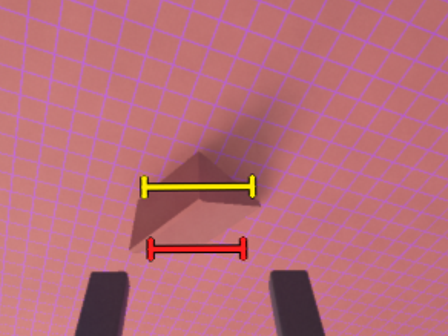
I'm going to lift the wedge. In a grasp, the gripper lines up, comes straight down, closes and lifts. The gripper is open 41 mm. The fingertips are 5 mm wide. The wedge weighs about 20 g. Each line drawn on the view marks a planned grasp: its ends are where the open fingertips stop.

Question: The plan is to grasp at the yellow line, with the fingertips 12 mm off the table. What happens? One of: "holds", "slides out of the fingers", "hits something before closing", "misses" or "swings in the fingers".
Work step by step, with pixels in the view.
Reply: Open fingertips: (144, 187) and (252, 186)
Way in: clear.
The fingers overlap it by 16 mm from their tips.
They meet a corner or a slope.
That's too steep for friction to hold.
Answer: slides out of the fingers
